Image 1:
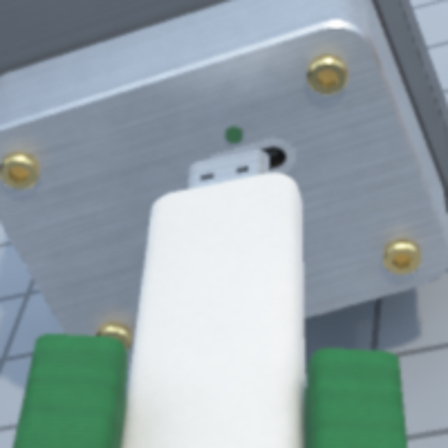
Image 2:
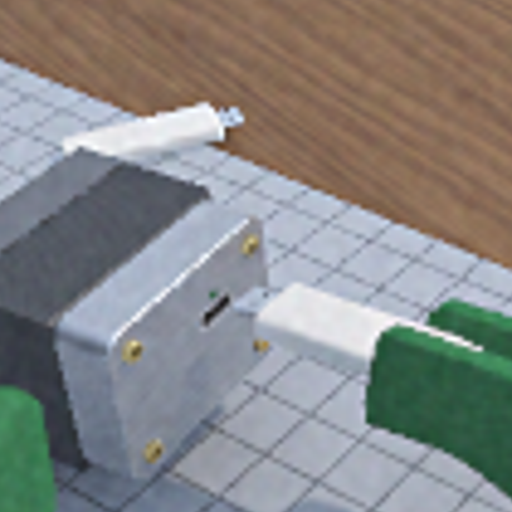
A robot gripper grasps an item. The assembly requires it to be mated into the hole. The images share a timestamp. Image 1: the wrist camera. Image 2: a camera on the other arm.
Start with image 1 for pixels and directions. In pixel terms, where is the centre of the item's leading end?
[229, 164]
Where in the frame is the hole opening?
[248, 164]
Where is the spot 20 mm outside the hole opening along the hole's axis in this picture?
[243, 281]
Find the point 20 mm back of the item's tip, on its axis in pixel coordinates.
[221, 290]
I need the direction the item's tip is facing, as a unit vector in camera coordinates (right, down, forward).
[0.00, -0.52, 0.85]
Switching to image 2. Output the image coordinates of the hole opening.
[215, 310]
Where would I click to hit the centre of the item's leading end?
[245, 299]
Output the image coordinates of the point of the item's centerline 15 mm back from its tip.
[311, 322]
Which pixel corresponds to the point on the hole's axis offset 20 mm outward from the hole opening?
[301, 340]
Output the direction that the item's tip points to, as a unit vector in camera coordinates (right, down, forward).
[-0.91, -0.26, 0.33]
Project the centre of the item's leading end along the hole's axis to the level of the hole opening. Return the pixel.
[212, 288]
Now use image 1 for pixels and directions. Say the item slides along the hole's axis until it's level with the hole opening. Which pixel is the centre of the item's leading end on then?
[231, 123]
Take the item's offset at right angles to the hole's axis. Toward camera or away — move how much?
5.1 mm away from the camera.
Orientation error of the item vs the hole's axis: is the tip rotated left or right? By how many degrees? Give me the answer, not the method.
0.0°
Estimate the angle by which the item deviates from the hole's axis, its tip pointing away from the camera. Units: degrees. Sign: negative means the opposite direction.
0.0
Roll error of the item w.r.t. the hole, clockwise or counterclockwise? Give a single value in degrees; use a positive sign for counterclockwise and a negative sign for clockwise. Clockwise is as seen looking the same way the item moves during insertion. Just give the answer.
-6.1
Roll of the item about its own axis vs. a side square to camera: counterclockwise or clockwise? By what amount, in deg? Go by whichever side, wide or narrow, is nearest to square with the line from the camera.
counterclockwise, 17.9°
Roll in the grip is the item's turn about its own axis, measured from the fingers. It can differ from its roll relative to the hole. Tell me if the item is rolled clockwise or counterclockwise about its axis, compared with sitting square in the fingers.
counterclockwise
